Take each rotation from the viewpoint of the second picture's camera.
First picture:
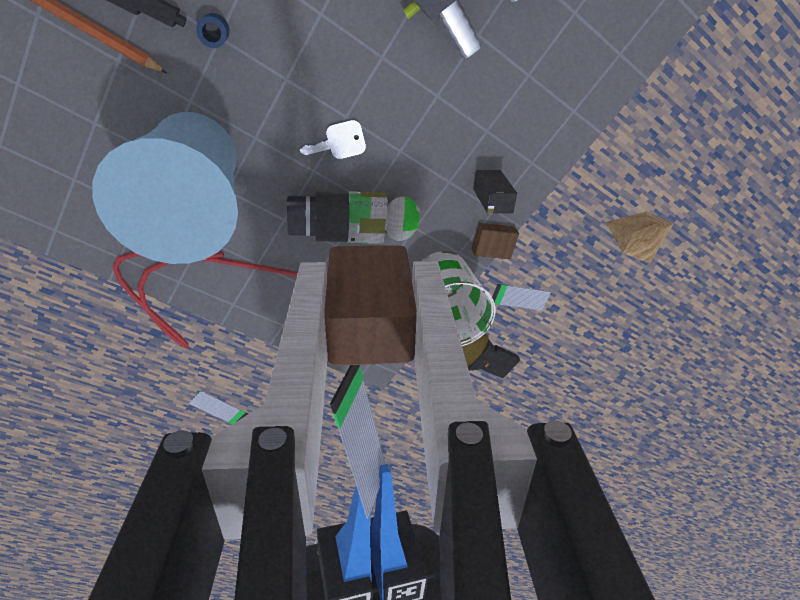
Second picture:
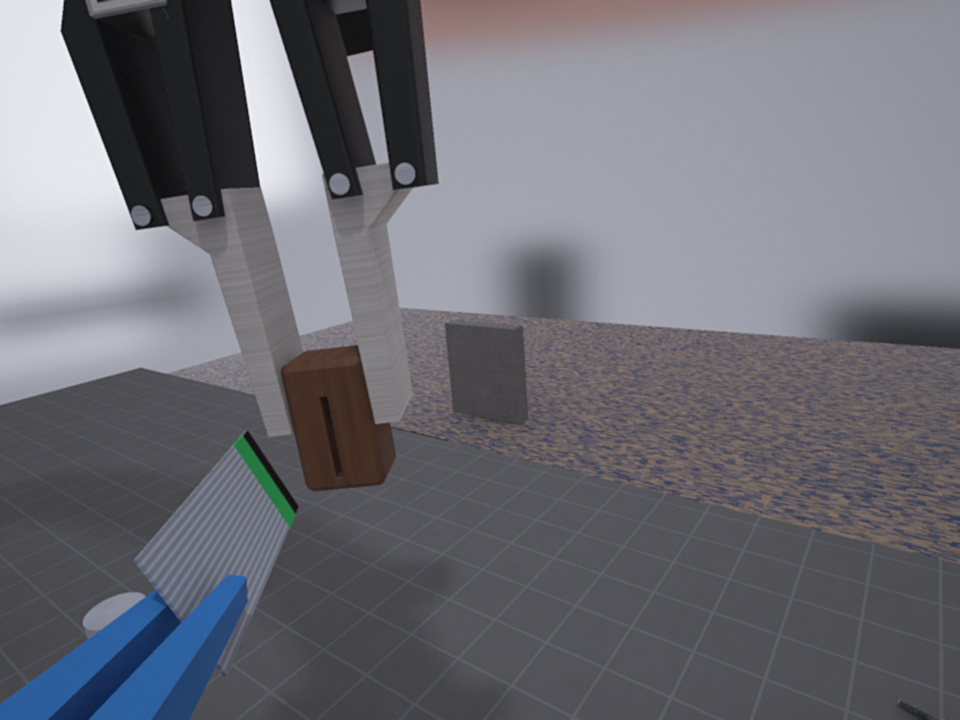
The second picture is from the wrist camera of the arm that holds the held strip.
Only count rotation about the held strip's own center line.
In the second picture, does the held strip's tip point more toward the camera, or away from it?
Away

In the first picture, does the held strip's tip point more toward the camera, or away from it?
Toward

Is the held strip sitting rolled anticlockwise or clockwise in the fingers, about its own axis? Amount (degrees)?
31.8° anticlockwise

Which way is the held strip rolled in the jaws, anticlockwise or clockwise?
Anticlockwise
